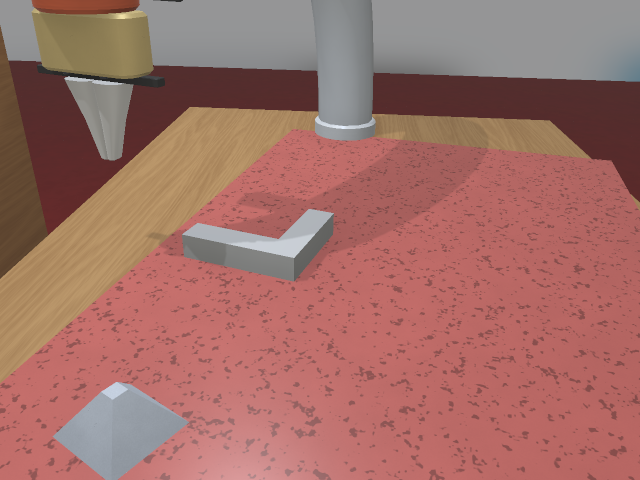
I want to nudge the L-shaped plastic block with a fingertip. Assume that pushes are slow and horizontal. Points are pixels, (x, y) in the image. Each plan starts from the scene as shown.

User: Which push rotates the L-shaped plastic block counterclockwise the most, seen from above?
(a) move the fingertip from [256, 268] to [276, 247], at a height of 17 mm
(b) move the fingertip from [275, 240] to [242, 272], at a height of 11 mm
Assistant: (a)

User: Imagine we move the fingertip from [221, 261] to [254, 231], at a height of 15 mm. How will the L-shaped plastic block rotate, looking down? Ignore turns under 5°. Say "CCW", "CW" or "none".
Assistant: CW

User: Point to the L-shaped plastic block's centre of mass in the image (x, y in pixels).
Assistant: [269, 245]

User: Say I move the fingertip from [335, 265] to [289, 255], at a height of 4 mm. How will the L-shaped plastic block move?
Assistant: It slides along with almost no turn.

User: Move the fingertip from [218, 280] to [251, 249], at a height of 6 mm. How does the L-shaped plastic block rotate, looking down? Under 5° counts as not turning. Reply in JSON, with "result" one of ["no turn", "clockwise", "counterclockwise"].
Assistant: {"result": "clockwise"}

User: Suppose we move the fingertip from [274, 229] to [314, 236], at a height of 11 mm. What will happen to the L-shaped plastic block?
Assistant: It slides, and turns clockwise by about 20° (seen from above).
